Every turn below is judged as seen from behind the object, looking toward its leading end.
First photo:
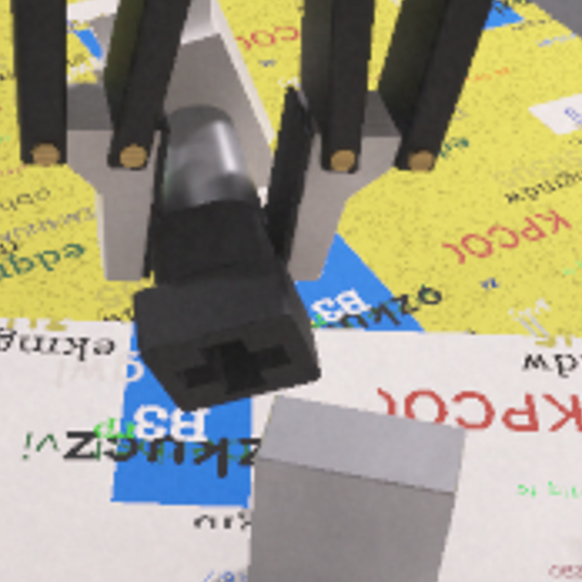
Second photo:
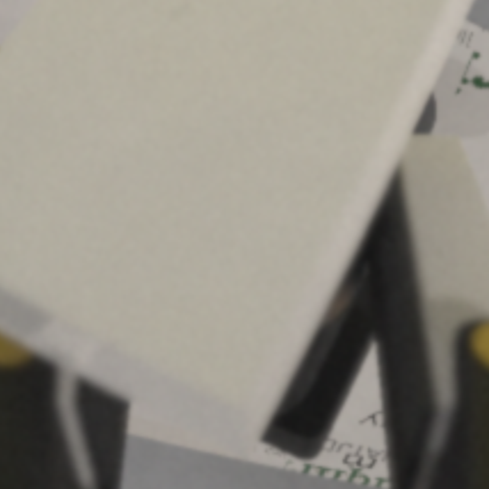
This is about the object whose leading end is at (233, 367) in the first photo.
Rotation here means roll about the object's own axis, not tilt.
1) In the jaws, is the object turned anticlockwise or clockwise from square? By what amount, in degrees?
26.2° clockwise

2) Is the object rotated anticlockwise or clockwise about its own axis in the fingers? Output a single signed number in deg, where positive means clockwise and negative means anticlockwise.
26.2
